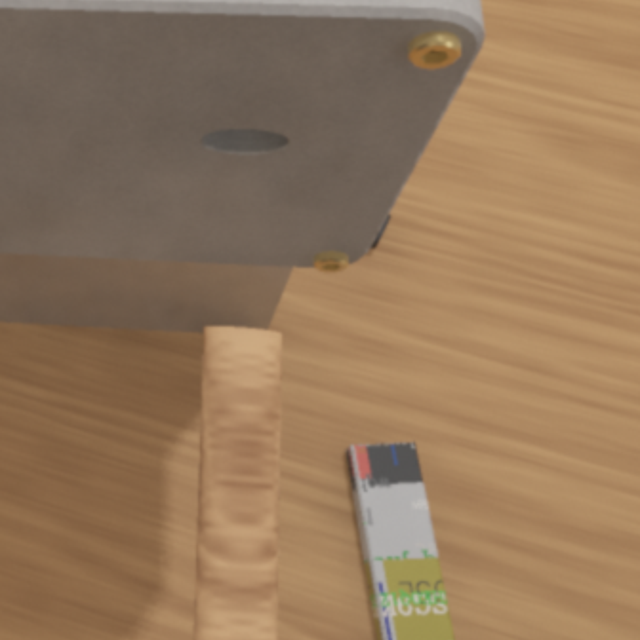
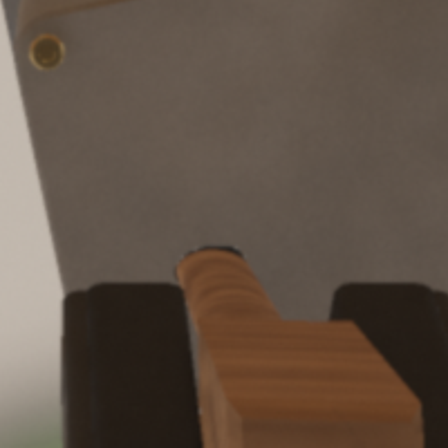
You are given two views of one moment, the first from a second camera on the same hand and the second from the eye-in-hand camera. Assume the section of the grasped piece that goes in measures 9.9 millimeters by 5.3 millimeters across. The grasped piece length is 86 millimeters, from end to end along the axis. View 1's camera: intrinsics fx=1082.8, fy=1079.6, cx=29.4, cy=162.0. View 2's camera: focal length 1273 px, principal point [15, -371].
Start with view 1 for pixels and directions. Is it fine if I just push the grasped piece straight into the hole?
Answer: Not yet. Swing the grasped piece's back end 2.2° right and 11.4° toward the camera, pivoting on its tip. Twist it 12.6° counterclockwise, as seen from its back end. Shift the grasped piece 0.5 mm right and 8.6 mm toward the camera. Then slide it straight in.
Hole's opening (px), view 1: [244, 142]
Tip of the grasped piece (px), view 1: [243, 330]
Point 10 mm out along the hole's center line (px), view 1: [245, 213]
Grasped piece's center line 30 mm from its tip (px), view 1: [236, 586]
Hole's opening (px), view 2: [211, 268]
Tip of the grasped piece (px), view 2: [213, 271]
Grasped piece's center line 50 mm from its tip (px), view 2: [262, 373]
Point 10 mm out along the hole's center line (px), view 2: [219, 296]
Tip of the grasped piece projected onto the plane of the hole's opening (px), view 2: [195, 211]
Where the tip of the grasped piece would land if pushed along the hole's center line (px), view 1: [241, 172]
